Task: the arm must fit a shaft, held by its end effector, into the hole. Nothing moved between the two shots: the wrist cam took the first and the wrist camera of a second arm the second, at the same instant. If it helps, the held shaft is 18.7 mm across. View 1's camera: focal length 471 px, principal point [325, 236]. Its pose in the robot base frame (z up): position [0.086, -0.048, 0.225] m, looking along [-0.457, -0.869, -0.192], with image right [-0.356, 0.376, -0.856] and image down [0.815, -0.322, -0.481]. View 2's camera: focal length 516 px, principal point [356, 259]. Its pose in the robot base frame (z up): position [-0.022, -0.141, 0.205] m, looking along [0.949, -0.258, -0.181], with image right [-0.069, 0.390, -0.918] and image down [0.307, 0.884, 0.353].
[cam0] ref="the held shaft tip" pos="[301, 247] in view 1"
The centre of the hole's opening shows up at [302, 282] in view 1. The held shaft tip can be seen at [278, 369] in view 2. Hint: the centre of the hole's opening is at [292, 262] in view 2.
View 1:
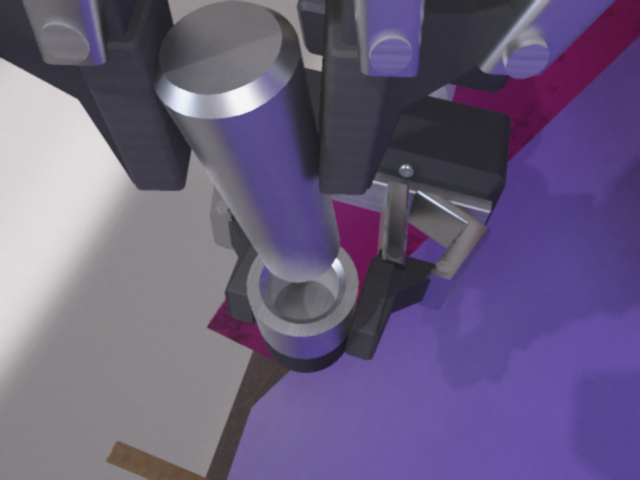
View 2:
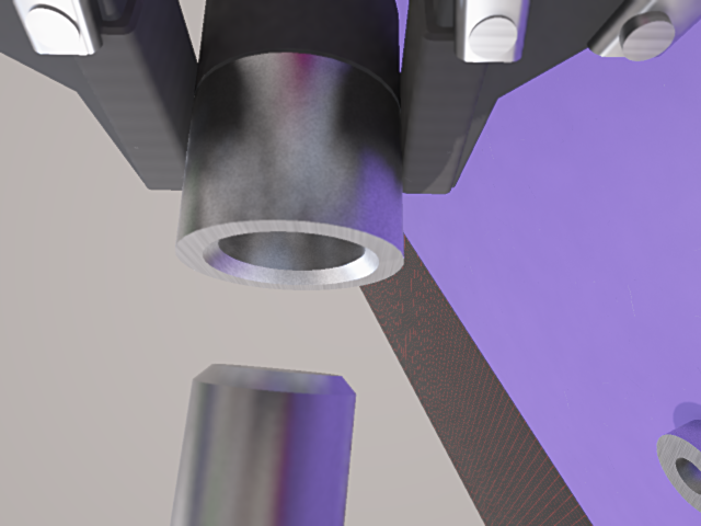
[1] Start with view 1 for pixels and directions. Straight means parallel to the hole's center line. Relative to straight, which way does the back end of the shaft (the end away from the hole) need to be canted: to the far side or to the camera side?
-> Far side
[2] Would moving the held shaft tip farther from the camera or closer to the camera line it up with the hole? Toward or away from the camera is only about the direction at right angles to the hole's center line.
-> Closer
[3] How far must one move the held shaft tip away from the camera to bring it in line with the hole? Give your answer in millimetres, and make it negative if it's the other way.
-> -2.8
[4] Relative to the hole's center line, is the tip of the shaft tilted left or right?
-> Right
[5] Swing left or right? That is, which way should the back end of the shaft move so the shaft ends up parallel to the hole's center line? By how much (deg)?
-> 7° right
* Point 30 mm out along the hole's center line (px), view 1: [296, 223]
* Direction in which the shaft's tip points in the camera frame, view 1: [0.11, 0.41, 0.90]
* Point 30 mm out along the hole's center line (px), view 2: [279, 517]
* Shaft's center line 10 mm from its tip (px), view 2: [267, 460]
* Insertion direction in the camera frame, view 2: [0.01, -0.95, 0.31]
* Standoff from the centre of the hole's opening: 14.0 mm
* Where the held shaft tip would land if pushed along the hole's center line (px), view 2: [284, 255]
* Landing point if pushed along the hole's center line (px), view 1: [303, 272]
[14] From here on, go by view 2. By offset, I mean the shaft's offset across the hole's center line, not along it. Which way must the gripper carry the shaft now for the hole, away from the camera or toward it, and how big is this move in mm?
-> Away from the camera, 2.6 mm.
